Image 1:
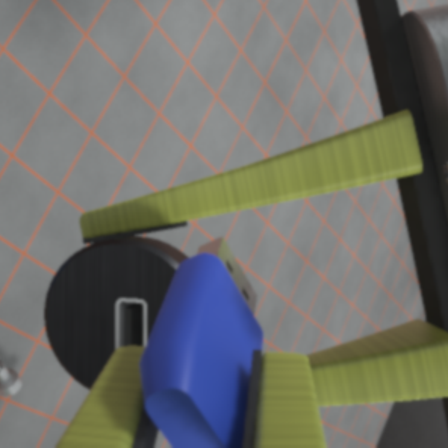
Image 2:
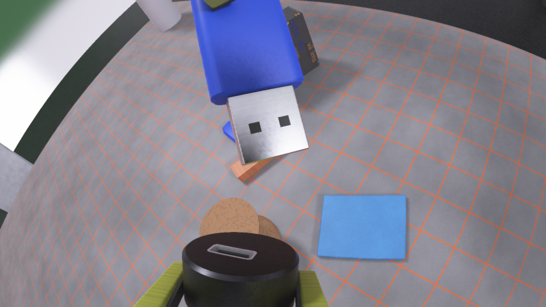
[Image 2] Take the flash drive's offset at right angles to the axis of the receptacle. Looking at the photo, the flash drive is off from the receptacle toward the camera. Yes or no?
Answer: Yes
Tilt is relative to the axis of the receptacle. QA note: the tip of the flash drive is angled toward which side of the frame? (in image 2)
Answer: Right
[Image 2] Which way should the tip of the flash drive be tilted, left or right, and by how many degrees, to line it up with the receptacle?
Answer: Left, 18 degrees
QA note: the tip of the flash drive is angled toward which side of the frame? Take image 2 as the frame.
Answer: Right
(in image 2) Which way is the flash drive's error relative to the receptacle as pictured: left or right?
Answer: Right
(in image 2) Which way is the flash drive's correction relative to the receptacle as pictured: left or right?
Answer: Left
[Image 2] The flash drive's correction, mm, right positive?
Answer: -8.5 mm
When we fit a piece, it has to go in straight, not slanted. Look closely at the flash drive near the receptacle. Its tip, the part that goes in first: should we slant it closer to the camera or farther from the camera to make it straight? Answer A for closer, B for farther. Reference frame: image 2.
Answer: B
